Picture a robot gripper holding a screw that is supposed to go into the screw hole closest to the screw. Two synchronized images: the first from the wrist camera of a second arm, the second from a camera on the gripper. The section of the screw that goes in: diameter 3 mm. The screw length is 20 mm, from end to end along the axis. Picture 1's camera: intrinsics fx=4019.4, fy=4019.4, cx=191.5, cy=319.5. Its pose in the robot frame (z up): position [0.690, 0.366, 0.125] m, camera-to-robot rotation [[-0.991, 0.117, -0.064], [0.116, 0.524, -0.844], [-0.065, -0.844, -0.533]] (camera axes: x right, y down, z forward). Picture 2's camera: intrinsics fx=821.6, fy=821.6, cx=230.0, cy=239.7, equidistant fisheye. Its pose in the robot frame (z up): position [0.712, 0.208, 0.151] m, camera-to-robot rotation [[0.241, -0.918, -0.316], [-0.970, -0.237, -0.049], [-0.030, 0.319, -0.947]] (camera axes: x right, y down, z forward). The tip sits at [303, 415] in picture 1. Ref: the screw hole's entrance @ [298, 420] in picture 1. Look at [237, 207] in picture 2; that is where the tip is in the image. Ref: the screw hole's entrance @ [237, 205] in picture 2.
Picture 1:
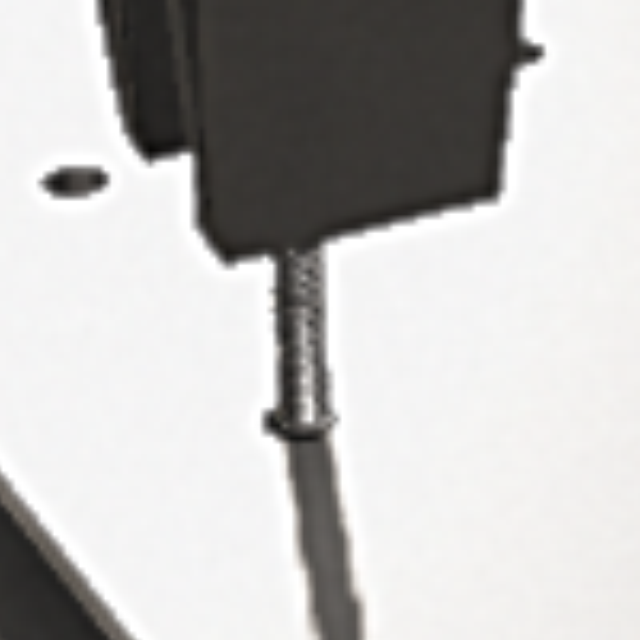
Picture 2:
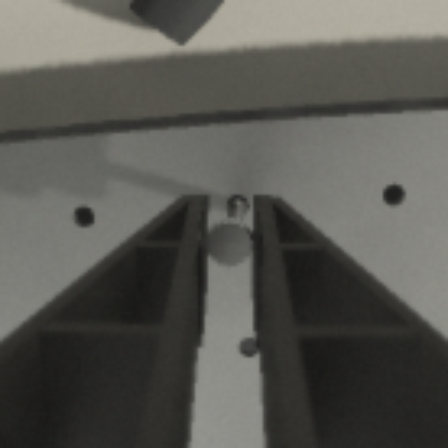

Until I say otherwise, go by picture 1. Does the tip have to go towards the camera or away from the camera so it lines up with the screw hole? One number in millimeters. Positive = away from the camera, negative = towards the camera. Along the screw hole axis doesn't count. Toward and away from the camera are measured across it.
-0.1
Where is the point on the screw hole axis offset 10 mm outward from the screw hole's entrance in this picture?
[287, 247]
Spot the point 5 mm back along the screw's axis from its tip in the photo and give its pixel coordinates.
[300, 332]
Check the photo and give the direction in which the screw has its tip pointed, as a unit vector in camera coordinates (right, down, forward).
[0.05, 0.82, 0.57]
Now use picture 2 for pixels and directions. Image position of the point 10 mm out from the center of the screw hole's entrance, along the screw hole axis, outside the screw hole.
[236, 223]
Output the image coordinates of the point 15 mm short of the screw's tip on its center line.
[231, 234]
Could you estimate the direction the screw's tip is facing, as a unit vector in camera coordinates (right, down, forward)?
[0.07, -0.32, 0.95]
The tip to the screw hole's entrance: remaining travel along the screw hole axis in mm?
0.2 mm
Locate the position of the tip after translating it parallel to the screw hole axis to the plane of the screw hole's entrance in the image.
[237, 207]
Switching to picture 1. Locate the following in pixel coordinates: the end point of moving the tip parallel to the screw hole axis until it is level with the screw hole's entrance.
[304, 418]
